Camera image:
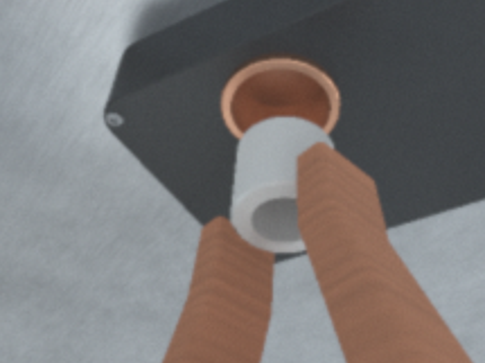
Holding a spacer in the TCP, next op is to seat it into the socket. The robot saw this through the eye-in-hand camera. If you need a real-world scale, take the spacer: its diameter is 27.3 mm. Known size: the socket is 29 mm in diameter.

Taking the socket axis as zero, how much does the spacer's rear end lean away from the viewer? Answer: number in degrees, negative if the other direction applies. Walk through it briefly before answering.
If it were straight, the spacer would be seen about 44° from end-on
It's seen about 42° from end-on
Its rear end leans 44 - 42 = 2° toward the viewer, so its leading end points away from the viewer
=> -2
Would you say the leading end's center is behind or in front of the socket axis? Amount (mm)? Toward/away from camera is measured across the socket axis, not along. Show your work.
Leading end at (285, 155), socket at (280, 110)
Gap along the axis ≈ 11.4 mm
Pushed straight in, it lands at (285, 128)
Its miss has a component of 18.1 px away from the viewer
Scale that way ≈ 2.63 px/mm
Offset = 18.1 / 2.63 = 6.9 mm
=> Behind, 6.9 mm
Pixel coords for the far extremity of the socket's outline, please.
(281, 147)
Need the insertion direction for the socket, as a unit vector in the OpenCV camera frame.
[-0.04, -0.73, 0.68]
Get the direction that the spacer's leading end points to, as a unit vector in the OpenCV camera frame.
[-0.02, -0.71, 0.71]
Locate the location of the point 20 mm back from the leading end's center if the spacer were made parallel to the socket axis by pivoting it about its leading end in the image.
(286, 208)
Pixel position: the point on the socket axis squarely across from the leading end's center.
(280, 136)
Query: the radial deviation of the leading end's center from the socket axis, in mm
7.0 mm
